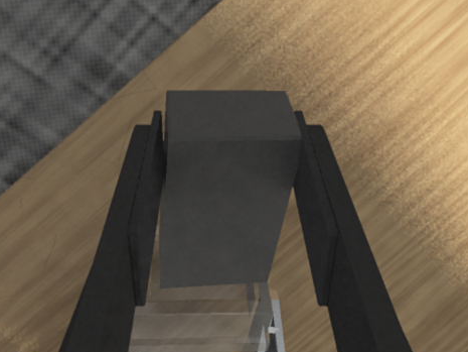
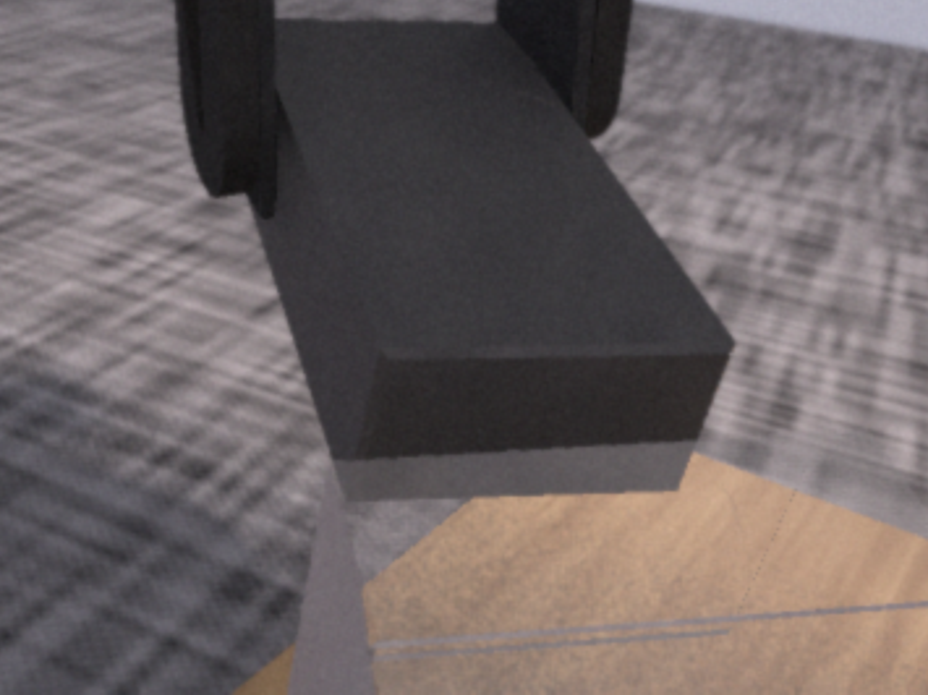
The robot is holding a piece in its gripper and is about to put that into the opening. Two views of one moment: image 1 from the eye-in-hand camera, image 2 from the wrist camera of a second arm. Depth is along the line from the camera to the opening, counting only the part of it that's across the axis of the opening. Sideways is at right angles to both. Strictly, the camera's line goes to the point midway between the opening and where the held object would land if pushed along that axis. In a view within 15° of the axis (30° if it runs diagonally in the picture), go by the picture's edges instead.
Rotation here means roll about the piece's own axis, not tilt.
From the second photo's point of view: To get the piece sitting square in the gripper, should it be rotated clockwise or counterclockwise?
counterclockwise

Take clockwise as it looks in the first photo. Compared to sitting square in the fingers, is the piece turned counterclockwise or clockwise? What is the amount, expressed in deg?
7° counterclockwise

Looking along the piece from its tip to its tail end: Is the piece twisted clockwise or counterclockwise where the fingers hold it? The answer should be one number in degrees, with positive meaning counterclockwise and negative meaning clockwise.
-7
